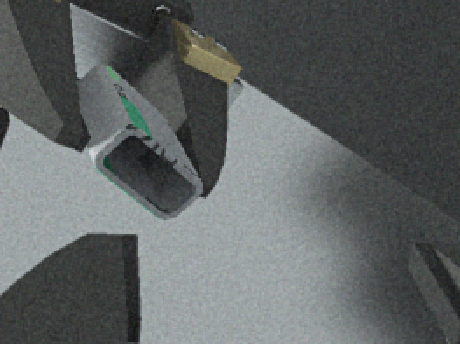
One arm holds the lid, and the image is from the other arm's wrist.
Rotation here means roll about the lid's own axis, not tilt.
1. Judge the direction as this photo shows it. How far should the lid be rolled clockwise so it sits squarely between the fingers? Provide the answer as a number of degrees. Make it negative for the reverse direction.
-17
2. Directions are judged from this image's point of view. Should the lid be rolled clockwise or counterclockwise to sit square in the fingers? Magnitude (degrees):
counterclockwise, 17°
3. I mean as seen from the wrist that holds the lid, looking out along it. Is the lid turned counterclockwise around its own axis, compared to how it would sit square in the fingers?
yes
